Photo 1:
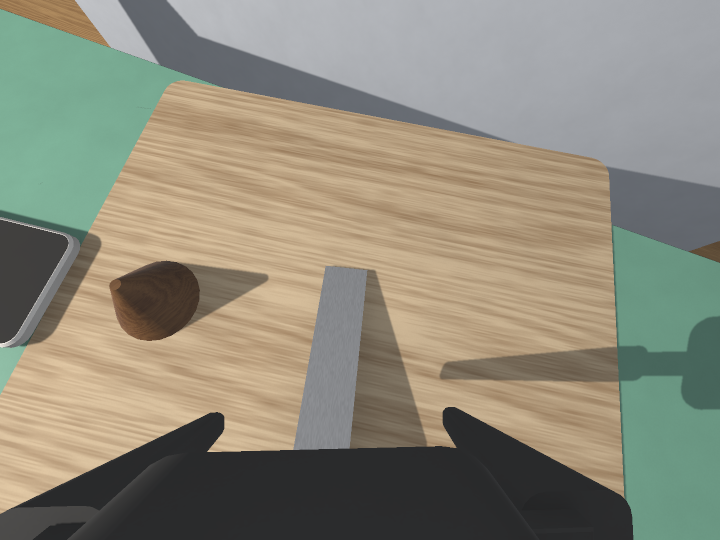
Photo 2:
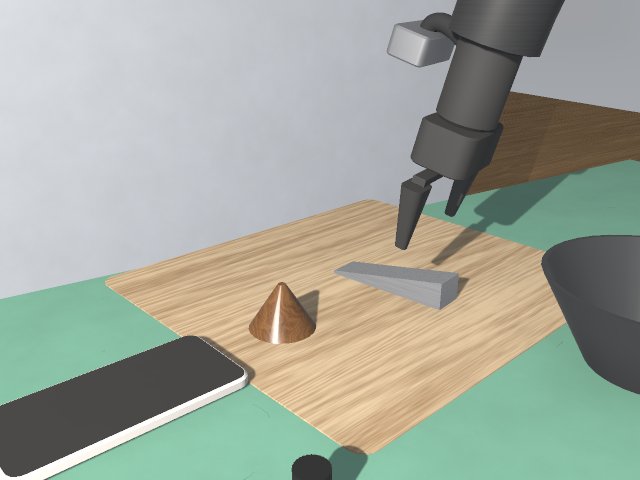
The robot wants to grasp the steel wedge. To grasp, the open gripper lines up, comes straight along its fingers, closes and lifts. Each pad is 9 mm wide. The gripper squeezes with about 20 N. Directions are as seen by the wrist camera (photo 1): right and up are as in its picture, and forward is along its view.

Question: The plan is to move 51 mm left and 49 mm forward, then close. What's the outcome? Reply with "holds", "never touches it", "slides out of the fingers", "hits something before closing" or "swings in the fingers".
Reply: hits something before closing

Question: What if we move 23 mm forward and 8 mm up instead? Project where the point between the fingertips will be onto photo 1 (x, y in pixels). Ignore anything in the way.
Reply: (338, 379)

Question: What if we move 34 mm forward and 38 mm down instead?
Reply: (340, 460)

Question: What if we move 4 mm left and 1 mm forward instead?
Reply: (325, 419)

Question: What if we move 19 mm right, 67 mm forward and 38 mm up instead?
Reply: (373, 307)

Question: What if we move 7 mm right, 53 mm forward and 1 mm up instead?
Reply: (354, 372)

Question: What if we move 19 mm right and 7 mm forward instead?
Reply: (378, 412)

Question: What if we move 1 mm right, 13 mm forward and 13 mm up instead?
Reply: (339, 376)

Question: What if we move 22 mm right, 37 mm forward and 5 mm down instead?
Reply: (381, 394)
